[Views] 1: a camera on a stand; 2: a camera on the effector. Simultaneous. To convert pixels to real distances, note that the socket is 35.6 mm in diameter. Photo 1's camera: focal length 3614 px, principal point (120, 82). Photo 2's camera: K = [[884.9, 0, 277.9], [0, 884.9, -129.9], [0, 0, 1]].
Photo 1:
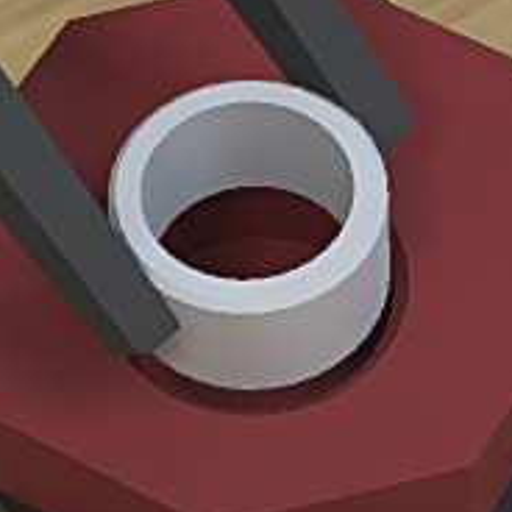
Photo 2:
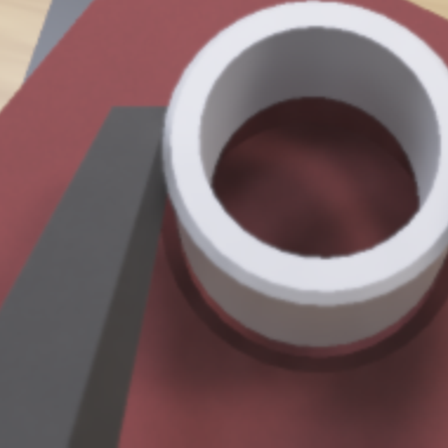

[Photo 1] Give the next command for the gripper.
It's lined up and straight, so push it straight in.
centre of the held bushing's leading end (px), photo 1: (253, 272)
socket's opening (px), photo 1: (255, 282)
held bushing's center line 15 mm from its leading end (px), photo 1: (248, 207)
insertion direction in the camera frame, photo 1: [0.07, 0.58, 0.81]
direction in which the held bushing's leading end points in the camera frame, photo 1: [0.07, 0.58, 0.81]
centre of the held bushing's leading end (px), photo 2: (314, 194)
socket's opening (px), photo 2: (313, 199)
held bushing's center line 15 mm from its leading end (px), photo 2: (318, 147)
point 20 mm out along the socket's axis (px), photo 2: (318, 136)
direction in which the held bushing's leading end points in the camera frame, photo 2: [0.00, 0.64, 0.77]
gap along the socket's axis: 2 mm
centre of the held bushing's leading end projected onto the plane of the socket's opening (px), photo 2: (313, 200)
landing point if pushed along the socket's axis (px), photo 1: (254, 281)
